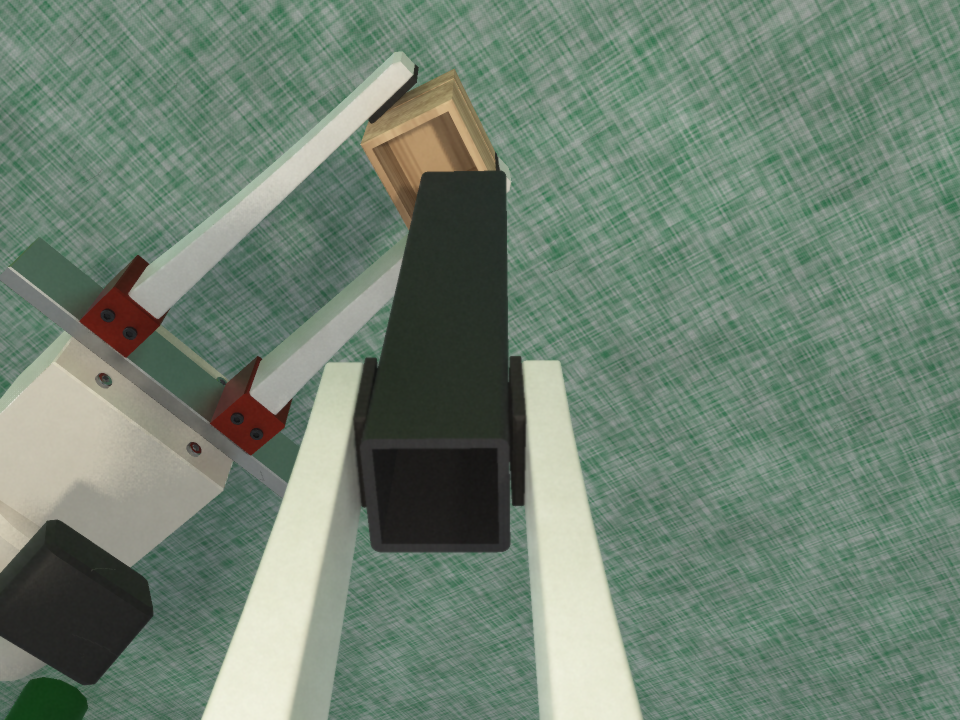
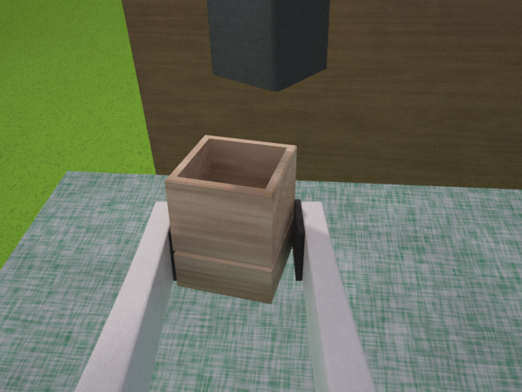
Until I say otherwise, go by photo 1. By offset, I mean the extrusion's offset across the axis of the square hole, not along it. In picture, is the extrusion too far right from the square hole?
Yes

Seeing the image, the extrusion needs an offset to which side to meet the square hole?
The left

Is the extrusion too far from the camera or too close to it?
Too far from the camera, by 2.7 mm.

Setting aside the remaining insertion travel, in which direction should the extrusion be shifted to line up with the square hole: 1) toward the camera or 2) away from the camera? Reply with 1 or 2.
1

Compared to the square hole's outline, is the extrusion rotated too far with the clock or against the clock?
with

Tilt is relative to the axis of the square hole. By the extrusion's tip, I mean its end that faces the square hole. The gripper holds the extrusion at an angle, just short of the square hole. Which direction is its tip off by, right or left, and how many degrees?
Right, 2 degrees

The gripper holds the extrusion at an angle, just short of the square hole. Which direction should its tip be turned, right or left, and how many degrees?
Left, 2 degrees
